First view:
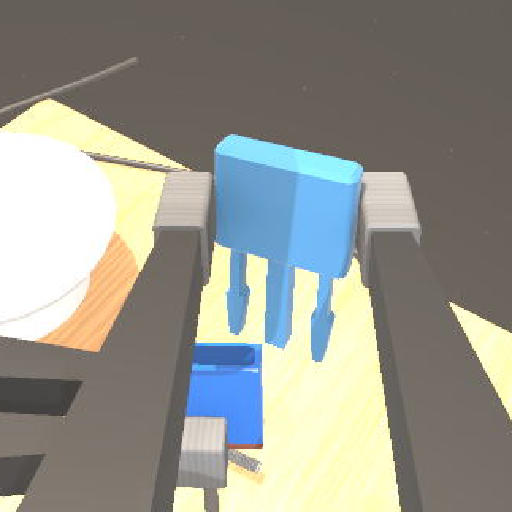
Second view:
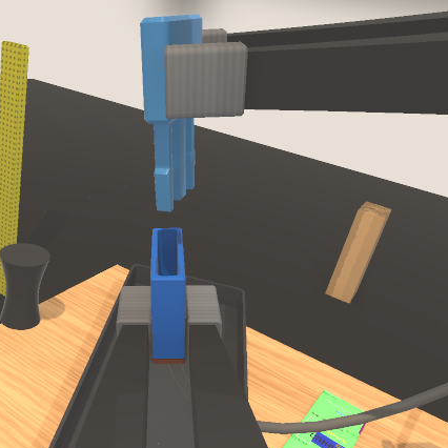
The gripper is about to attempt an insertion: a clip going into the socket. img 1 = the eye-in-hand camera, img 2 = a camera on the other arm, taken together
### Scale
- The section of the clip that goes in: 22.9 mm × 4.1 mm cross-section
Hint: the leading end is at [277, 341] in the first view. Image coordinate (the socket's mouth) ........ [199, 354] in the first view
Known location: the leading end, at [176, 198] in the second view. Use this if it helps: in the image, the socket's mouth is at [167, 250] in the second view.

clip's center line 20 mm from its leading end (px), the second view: [175, 125]
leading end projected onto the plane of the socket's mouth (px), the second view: [176, 221]
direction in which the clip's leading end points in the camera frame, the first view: [-0.01, 0.88, 0.48]
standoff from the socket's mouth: 7 mm
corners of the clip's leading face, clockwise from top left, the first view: [236, 320], [327, 350], [321, 363], [228, 333]
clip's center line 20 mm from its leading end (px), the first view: [281, 266]
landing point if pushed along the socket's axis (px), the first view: [277, 366]
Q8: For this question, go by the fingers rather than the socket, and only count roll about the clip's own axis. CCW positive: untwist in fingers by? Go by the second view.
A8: +20°
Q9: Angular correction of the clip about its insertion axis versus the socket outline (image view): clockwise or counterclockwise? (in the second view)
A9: counterclockwise
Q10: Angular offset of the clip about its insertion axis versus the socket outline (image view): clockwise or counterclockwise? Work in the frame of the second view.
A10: clockwise
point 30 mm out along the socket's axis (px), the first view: [190, 246]
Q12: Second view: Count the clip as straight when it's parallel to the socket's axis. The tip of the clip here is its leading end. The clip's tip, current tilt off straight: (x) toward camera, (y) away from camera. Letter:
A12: x
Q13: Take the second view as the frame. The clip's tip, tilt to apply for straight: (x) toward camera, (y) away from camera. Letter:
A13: y
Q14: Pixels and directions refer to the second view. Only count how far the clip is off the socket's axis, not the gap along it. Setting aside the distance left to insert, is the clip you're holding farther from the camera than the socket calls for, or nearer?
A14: Farther
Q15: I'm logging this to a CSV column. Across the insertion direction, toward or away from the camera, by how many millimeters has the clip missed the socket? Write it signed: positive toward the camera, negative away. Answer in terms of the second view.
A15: -17
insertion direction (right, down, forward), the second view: [0.05, 0.88, 0.48]
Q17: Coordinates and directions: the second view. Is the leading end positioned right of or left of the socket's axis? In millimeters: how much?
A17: 3 mm right
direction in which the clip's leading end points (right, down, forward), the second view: [0.06, 0.90, 0.44]
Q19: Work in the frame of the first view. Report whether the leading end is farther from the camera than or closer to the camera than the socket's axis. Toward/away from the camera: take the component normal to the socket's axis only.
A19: closer
